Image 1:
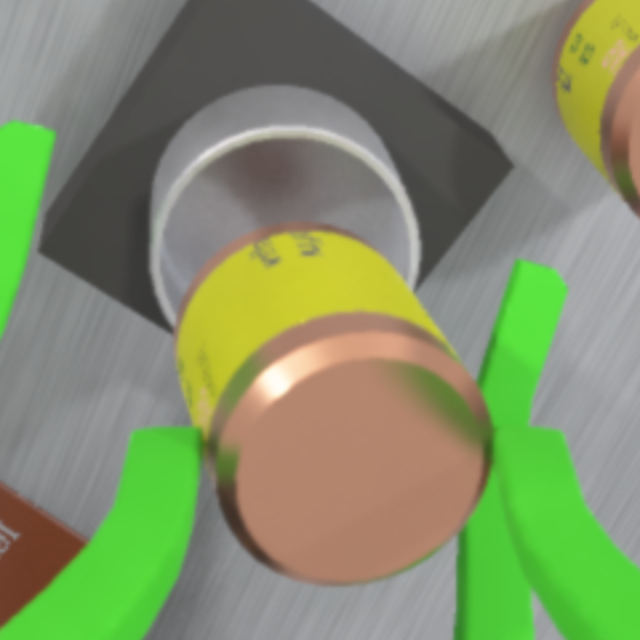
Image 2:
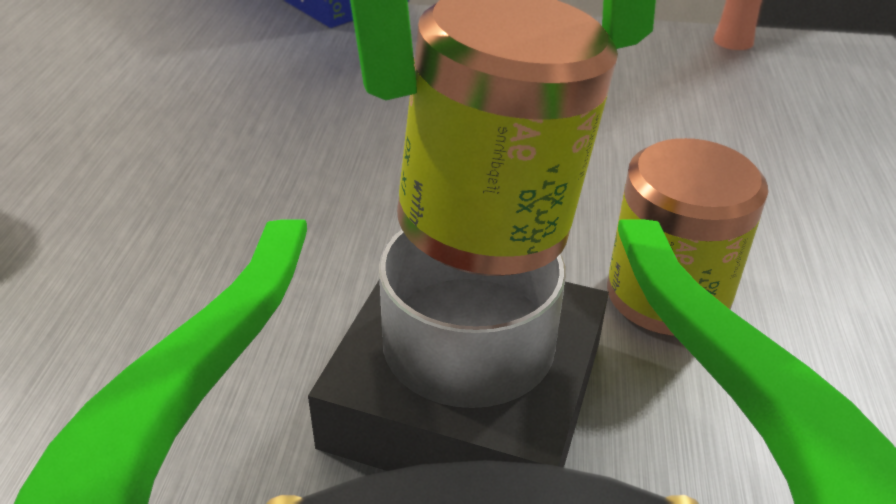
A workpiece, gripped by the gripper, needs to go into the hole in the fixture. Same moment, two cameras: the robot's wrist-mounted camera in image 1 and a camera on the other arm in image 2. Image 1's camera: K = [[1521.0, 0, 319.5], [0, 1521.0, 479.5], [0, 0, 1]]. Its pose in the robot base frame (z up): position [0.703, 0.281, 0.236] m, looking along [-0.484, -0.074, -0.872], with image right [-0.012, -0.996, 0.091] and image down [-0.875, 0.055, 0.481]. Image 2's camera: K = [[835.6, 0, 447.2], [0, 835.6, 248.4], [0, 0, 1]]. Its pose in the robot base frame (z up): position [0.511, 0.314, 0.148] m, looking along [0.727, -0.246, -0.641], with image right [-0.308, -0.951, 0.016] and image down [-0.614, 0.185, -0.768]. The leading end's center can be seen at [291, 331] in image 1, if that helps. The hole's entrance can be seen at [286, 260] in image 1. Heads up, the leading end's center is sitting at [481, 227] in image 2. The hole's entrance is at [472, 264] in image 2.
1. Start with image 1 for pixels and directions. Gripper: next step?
Swing the workpiece's rear end 7° left, pivoting on its leading end. Shift the workpiece 1.2 mm right and 4.8 mm towards the camera. Then slide it straight in.
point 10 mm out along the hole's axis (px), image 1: [291, 287]
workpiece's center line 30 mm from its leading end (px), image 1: [341, 433]
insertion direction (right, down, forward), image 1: [-0.09, -0.48, 0.87]
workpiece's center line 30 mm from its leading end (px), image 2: [509, 80]
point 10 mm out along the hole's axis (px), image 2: [474, 224]
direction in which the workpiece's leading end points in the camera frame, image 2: [-0.13, 0.78, 0.61]
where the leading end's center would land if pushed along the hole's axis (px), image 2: [478, 280]
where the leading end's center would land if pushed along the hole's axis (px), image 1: [284, 294]
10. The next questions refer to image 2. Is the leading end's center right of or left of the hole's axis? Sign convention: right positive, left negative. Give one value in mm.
+1.4
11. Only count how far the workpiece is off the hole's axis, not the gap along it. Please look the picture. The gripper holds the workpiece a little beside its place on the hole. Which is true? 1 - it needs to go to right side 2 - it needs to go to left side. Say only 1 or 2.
2
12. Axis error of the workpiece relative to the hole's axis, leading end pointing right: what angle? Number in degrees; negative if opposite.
-6
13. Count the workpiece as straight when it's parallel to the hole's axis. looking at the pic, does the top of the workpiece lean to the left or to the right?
right
